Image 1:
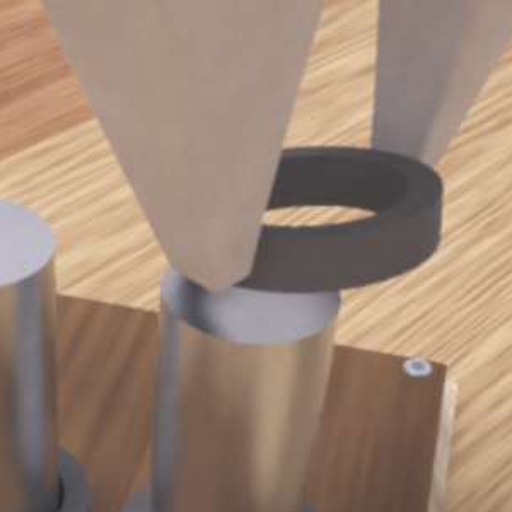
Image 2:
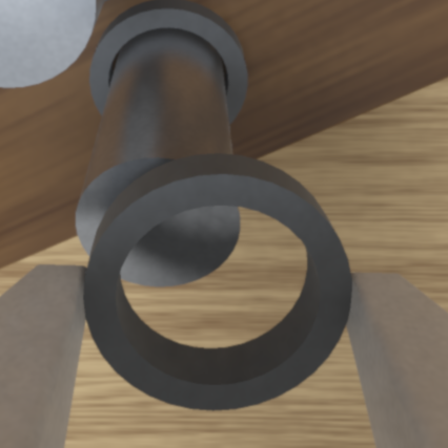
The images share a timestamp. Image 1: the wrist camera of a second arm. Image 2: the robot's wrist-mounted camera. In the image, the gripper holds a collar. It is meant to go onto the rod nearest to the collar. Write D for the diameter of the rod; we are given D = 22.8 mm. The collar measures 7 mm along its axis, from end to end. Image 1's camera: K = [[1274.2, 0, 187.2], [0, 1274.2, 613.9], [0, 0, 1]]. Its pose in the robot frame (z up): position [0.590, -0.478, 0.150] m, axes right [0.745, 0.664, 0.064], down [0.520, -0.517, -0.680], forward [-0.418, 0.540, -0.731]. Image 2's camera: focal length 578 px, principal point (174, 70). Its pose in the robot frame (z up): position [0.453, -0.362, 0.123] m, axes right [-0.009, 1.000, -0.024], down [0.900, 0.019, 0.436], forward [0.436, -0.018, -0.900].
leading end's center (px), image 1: (308, 241)
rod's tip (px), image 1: (251, 290)
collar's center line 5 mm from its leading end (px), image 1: (308, 201)
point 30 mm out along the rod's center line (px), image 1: (279, 51)
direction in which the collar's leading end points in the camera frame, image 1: [0.07, 0.79, 0.60]
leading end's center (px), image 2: (213, 267)
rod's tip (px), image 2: (157, 226)
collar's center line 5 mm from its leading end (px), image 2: (217, 290)
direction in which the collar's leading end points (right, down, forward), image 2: [-0.02, -0.24, 0.97]
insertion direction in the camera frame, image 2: [0.02, -0.44, 0.90]
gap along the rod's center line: 5.0 mm
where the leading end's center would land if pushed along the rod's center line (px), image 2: (212, 241)
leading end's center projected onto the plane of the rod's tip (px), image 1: (303, 276)
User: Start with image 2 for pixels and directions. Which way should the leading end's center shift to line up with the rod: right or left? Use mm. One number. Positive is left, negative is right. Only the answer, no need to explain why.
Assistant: 7.6
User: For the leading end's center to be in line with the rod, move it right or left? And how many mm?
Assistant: 7.6 mm left
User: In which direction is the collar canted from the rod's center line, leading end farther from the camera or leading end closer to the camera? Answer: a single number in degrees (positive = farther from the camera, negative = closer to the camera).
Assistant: 12
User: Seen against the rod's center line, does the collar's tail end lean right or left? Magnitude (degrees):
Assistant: 2° right
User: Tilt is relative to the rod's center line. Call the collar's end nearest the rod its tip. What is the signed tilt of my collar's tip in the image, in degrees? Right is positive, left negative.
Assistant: -2°
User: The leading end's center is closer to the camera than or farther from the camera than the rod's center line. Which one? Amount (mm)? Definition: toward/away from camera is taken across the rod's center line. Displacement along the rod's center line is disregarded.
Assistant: 2.5 mm farther
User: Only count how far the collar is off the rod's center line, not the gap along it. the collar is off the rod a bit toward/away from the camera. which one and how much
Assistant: away, 2.5 mm
